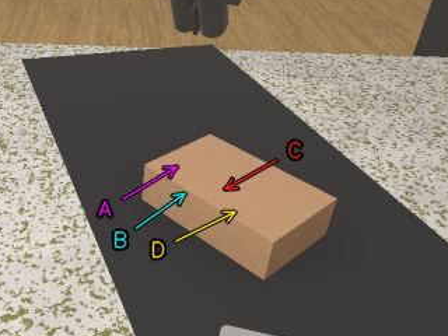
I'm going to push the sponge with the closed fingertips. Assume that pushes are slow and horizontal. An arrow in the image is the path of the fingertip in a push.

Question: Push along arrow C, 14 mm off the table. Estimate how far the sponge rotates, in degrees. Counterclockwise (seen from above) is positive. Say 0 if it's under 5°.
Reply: 23
